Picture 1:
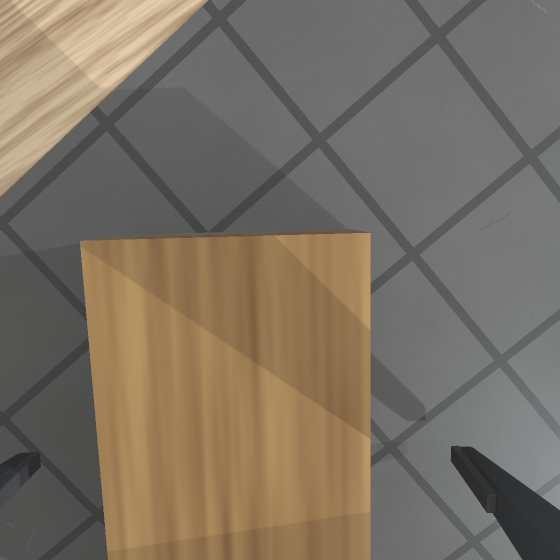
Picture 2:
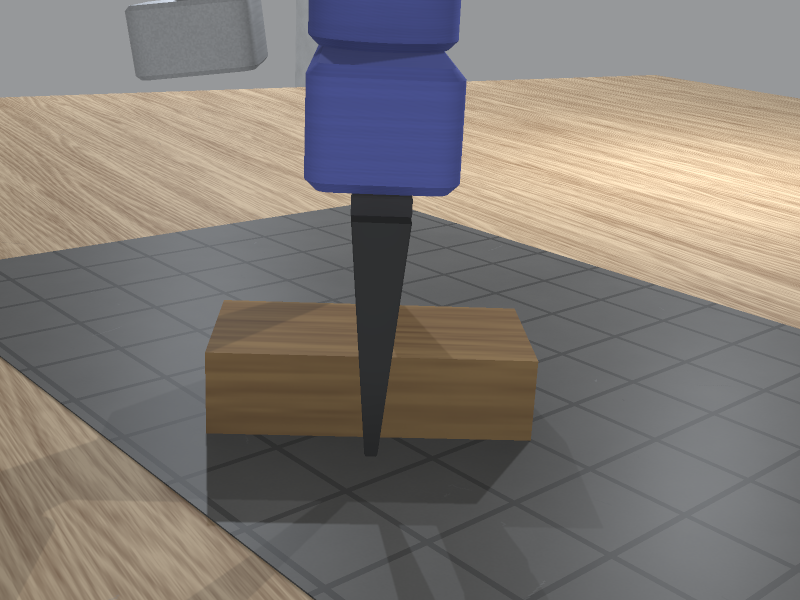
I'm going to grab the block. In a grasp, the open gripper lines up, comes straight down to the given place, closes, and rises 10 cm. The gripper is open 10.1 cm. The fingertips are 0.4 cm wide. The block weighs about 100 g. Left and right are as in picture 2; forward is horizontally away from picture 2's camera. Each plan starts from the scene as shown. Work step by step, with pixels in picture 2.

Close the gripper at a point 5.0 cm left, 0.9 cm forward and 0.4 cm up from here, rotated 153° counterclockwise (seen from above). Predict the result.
Open fingertips: [145, 411] and [302, 321]
Their height above the table: 1.1 cm
Way in: clear.
The fingers overlap it by 1.8 cm from their tips.
They meet a corner or a slope.
That's too steep for friction to hold.
Answer: It slips out as the fingers close.

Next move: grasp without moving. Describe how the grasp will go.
Open fingertips: [368, 336] and [370, 450]
Their height above the table: 0.7 cm
Way in: clear.
The fingers overlap it by 2.2 cm from their tips.
Width at the pads: 5.2 cm
Once gripped, the pads press on it head-on.
Weight: about 100 g
Center of mass: [370, 367], 0.1 cm horizontally from the middle of where it's gripped
The pads can hold that.
Answer: It's held firmly, and lifts cleanly.

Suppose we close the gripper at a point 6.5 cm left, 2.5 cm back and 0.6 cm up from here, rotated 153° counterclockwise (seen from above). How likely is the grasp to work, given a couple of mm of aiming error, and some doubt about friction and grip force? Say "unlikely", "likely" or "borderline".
Open fingertips: [67, 452] and [254, 344]
Their height above the table: 1.3 cm
Way in: a finger hits the block at [253, 304].
Answer: unlikely

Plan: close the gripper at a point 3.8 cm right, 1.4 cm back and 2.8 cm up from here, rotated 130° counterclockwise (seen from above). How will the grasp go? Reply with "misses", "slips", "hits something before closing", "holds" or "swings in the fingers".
Open fingertips: [371, 363] and [579, 303]
Their height above the table: 3.5 cm
Way in: clear.
Between the pads: nothing. They close 0.6 cm short of it.
Answer: misses

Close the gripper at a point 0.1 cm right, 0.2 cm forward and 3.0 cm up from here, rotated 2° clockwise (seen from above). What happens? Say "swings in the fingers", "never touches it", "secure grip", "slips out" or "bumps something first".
Open fingertips: [369, 359] and [378, 264]
Their height above the table: 3.7 cm
Way in: clear.
Between the pads: nothing. They close 0.8 cm short of it.
Answer: never touches it

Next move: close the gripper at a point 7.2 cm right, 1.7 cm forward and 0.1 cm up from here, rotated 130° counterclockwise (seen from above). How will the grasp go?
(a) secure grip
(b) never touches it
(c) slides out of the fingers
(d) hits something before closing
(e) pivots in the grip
Open fingertips: [468, 405] and [642, 344]
Their height above the table: 0.9 cm
Way in: a finger hits the block at [473, 354].
Answer: d
